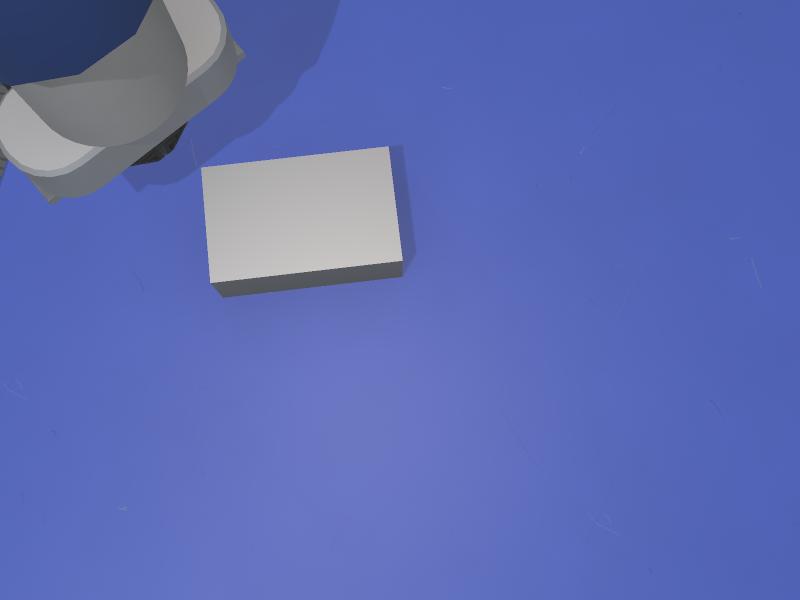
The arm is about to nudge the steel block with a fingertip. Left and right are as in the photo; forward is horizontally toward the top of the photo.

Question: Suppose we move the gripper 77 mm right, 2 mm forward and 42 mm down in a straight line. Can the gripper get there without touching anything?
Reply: No.
